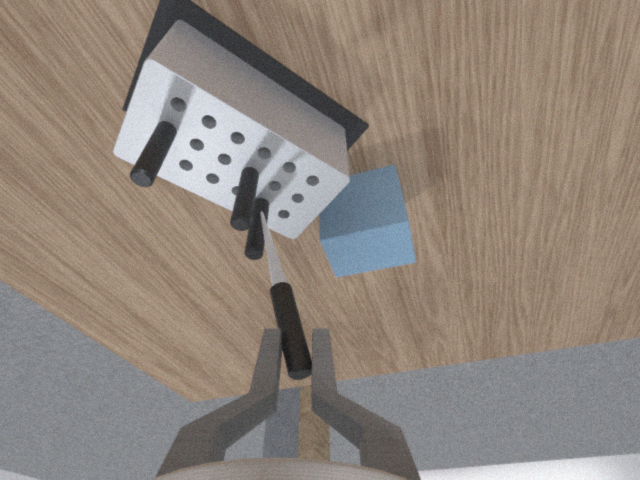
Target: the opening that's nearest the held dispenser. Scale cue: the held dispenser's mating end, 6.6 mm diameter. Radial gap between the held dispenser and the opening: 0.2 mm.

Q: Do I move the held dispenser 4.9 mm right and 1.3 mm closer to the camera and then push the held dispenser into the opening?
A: No. Tilt the held dispenser's back end 14.6° left and 3.1° farther from the camera, pivoting on its tip. Then make that move, and push it straight in.
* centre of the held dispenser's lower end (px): (261, 212)
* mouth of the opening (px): (274, 186)
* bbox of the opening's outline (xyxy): [268, 180, 281, 191]
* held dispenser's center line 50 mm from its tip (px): (280, 290)
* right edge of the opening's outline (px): (281, 187)
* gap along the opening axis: 21.0 mm
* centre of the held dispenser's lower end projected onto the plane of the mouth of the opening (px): (265, 186)
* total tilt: 15.0°
